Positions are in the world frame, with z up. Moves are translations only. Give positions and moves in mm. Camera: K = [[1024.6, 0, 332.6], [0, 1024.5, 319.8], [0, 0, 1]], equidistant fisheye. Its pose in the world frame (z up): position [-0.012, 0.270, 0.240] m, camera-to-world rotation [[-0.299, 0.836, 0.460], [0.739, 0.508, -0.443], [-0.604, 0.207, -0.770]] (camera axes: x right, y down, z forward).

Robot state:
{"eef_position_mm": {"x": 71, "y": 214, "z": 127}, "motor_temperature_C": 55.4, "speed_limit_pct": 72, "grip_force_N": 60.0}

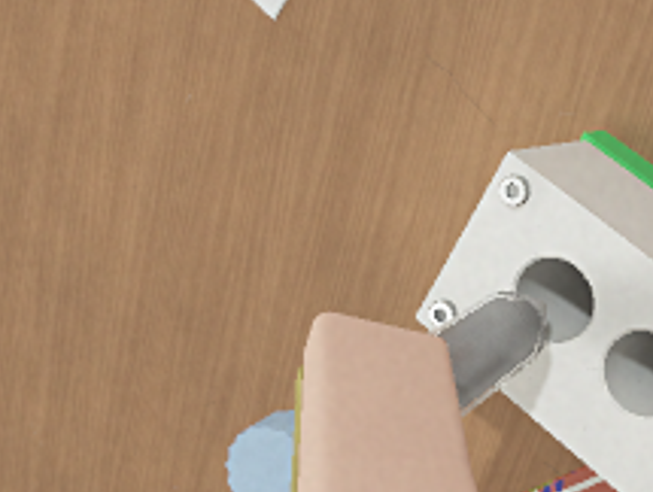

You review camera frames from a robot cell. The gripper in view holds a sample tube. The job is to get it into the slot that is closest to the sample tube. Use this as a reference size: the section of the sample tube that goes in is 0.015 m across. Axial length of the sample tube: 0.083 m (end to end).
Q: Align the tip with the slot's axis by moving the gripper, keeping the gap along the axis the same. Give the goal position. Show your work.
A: Now at {"x": 71, "y": 214, "z": 127}
Move by {"x": -3, "y": 2, "z": 0}
x: 71 - 3 = 68
y: 214 + 2 = 216
z: 127 + 0 = 127
Final answer: {"x": 68, "y": 216, "z": 127}
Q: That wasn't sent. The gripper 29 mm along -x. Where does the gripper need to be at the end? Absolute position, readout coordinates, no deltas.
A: {"x": 42, "y": 214, "z": 127}
